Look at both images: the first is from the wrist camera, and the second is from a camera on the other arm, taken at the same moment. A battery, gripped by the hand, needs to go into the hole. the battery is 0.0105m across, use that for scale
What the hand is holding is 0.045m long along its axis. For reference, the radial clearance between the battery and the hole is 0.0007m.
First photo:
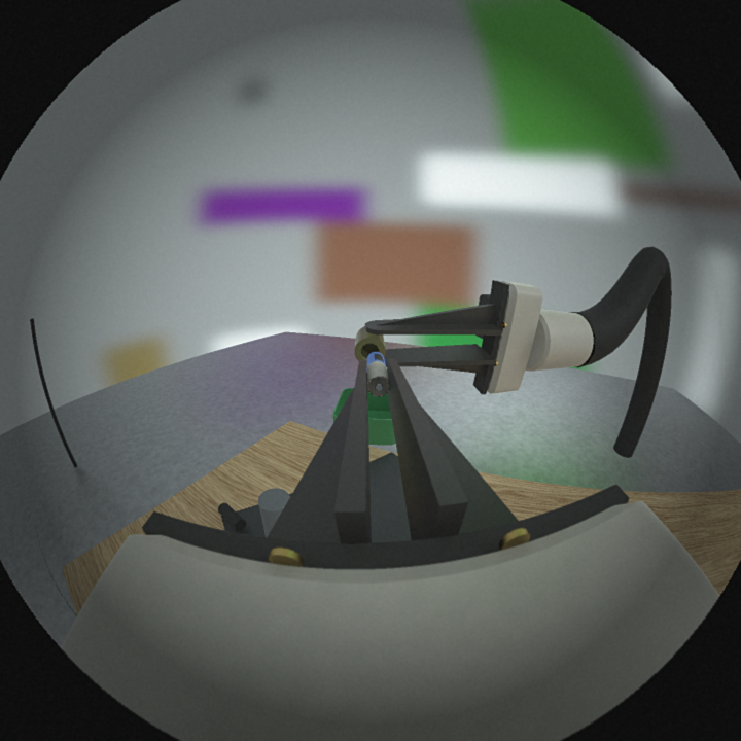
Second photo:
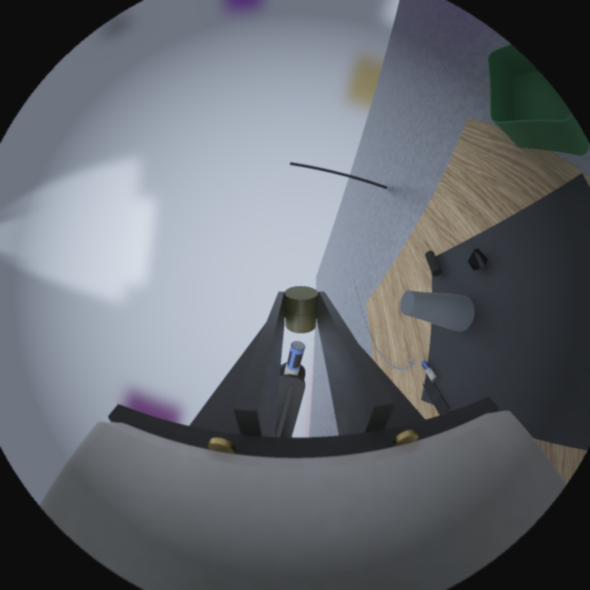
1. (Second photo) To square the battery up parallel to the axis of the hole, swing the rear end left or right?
right
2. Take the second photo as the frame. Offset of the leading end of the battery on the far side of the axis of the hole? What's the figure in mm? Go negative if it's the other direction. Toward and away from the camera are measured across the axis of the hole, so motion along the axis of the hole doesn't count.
-3.3
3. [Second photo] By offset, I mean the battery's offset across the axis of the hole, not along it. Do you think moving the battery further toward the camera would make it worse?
Yes
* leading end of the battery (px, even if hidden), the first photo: (375, 359)
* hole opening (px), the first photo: (370, 351)
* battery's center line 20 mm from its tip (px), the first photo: (376, 370)
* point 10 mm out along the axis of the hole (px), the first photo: (370, 358)
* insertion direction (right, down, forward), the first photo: [-0.01, -0.48, 0.88]
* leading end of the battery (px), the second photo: (298, 345)
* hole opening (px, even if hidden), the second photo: (300, 324)
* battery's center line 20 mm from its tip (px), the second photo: (293, 364)
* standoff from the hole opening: 15.2 mm
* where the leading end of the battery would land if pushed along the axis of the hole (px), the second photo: (298, 327)
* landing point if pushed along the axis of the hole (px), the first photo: (374, 349)
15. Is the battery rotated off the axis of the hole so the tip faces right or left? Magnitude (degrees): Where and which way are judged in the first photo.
1 deg left
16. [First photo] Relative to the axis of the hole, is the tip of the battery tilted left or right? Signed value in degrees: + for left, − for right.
1
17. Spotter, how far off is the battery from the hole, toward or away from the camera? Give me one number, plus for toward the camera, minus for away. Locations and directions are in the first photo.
+1.3 mm
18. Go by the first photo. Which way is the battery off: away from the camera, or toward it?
toward
